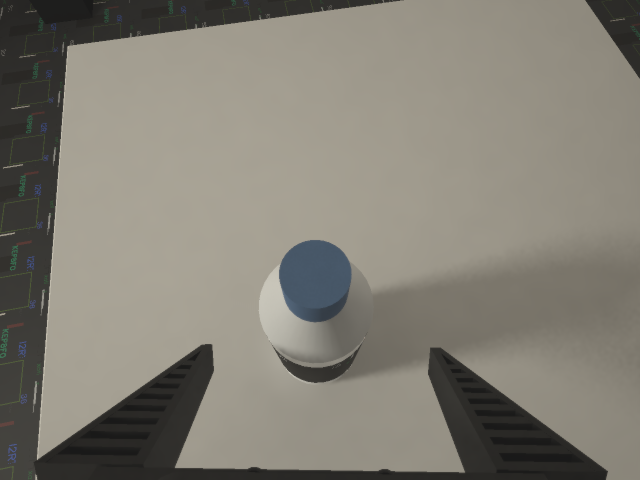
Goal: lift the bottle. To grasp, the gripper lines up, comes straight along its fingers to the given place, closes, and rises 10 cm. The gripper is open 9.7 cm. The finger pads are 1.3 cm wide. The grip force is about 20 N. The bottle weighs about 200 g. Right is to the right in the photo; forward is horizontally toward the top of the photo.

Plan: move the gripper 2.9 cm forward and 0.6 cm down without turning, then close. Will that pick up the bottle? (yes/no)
yes
